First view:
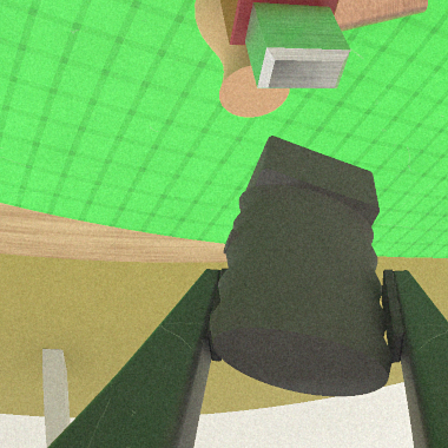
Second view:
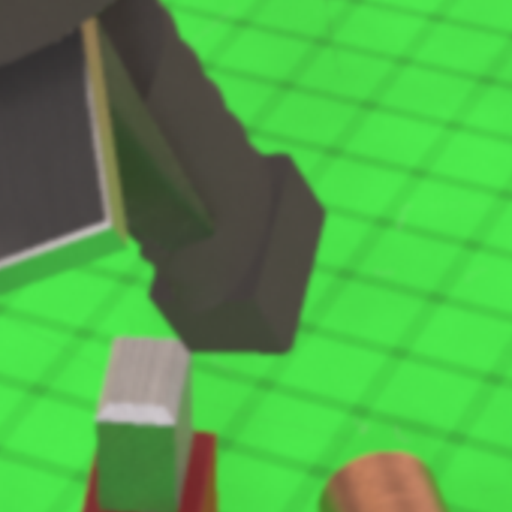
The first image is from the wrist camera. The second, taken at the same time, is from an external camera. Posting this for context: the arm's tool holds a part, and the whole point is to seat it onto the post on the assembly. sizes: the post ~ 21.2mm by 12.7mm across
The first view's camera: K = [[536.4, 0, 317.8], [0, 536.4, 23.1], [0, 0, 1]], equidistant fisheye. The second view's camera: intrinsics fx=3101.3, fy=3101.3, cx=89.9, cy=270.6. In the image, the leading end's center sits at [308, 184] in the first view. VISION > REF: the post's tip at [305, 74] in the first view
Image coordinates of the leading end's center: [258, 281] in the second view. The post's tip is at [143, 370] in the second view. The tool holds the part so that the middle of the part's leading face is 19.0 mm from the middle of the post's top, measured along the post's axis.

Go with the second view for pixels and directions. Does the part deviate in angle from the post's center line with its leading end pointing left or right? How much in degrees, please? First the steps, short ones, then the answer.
Leading end at [258, 281]
10 mm back along its center line: [234, 247]
If it were straight, that would be at [257, 229]
The difference has a component of 24.2 px left
At about 6.55 px/mm, that's 24.2 / 6.55 = 3.7 mm
Its tail end leans asin(3.7 / 10) = 22° that way, so its leading end points right
=> 22° right

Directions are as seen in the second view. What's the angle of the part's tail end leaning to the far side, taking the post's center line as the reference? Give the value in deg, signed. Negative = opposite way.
-18

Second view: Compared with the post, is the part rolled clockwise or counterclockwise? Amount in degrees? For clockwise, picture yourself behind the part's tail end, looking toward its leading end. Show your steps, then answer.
Across its leading end, its midline runs from [205, 282] to [311, 281]
Matched to the post, that would run from [204, 291] to [312, 271]
So it's rolled about 11° clockwise
=> 11° clockwise

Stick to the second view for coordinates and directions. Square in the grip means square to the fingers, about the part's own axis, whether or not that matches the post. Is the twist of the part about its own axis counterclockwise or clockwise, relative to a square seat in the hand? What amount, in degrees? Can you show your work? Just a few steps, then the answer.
Across its leading end, its midline runs from [205, 282] to [311, 281]
Square in the fingers, that would run from [204, 301] to [312, 262]
So it's rolled about 23° clockwise
=> 23° clockwise

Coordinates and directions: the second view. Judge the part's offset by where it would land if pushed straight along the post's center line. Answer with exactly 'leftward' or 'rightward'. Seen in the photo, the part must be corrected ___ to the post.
leftward

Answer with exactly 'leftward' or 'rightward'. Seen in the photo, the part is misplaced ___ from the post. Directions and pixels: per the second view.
rightward

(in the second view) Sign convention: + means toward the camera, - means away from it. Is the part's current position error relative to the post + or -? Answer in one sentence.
The error is +.

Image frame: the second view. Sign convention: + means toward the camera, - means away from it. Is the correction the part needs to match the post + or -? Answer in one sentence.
The correction is -.
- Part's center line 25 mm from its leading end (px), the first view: [306, 247]
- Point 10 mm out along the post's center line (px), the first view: [316, 103]
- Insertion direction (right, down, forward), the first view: [-0.26, -0.59, 0.77]
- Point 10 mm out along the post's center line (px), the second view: [142, 321]
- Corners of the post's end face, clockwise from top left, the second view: [124, 336], [177, 339], [163, 406], [108, 402]
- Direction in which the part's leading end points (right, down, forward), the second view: [0.41, 0.53, 0.74]
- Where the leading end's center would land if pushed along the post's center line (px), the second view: [258, 377]
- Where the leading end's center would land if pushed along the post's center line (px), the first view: [290, 127]

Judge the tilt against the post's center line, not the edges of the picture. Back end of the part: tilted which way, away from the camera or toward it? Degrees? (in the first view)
Toward the camera, 27°

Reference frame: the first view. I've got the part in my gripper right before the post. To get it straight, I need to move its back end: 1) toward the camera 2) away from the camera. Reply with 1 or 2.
2
